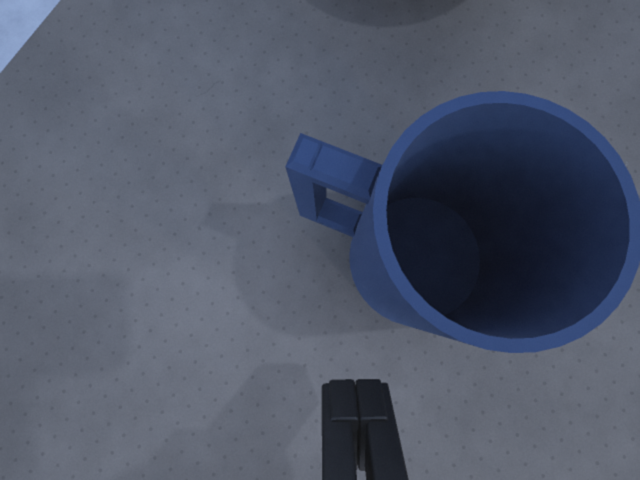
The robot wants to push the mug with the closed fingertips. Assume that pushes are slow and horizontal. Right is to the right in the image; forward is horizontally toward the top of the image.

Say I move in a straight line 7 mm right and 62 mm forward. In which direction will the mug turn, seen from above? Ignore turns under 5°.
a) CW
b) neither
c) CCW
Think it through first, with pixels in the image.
The push goes from (354, 404) to (370, 240).
In the image, it goes mostly up.
The center of mass is at (427, 239).
The push's line passes left of the center of mass.
Pushing up, left of the center of mass, turns it clockwise.
Answer: a
